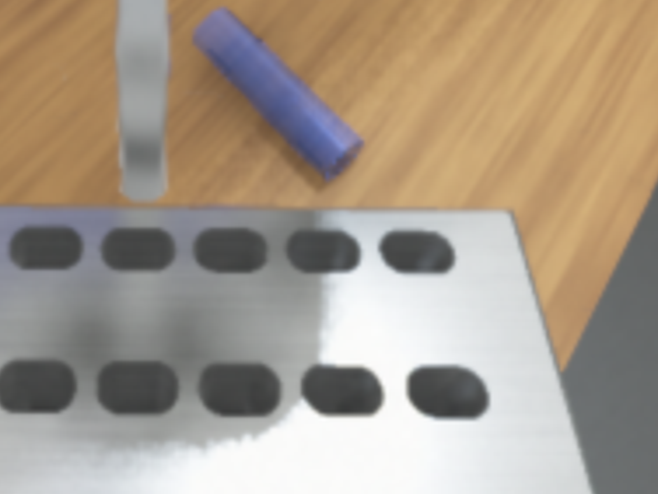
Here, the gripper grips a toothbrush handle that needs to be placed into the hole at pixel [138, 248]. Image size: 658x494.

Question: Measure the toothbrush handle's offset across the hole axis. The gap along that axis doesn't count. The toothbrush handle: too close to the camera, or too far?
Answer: Too far
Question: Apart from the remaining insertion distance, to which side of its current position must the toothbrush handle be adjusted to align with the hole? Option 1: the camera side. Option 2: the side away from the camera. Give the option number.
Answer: 1
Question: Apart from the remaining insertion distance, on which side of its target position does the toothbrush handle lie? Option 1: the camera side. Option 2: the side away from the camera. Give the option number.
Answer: 2
